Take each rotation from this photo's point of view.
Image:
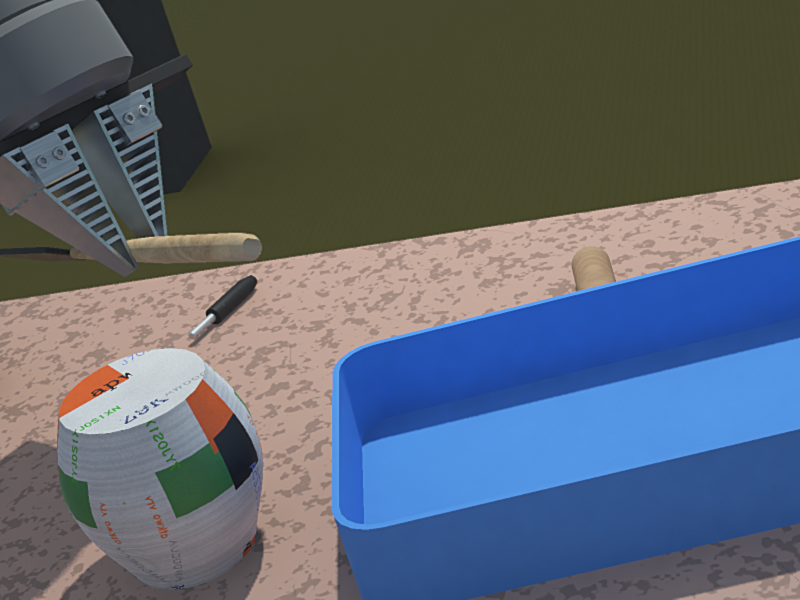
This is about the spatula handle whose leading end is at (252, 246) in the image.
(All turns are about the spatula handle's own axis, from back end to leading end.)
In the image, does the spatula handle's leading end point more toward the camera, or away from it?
Toward
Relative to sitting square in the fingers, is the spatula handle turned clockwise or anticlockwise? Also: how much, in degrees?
30° clockwise
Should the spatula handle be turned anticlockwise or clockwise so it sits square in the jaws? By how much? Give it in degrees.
30° anticlockwise
